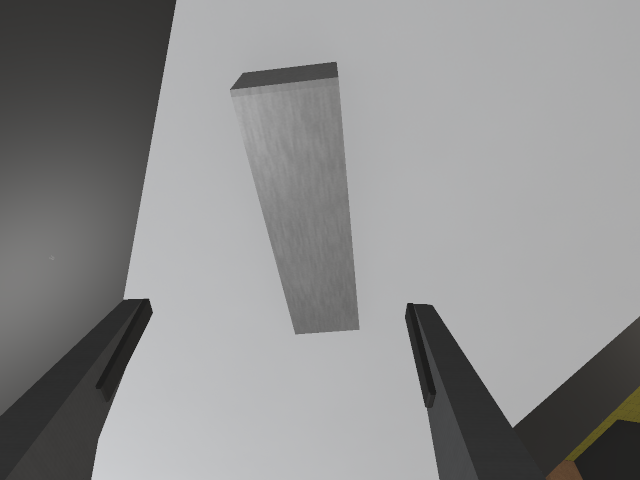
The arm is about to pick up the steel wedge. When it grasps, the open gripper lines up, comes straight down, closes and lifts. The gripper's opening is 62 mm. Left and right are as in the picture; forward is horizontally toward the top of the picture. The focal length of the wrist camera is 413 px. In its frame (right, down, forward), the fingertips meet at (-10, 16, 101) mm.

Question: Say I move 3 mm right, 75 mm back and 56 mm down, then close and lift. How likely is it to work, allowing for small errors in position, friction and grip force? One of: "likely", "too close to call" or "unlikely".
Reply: unlikely

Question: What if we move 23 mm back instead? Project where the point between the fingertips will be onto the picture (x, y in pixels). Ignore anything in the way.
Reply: (283, 369)

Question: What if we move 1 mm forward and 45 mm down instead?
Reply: (291, 211)

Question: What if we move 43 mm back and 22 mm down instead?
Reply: (291, 355)

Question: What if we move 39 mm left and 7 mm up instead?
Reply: (106, 325)

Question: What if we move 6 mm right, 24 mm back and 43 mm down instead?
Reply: (309, 274)

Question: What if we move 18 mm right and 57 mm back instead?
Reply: (344, 440)

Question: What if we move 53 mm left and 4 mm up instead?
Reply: (52, 316)

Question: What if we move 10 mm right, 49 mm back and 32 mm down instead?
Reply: (320, 346)
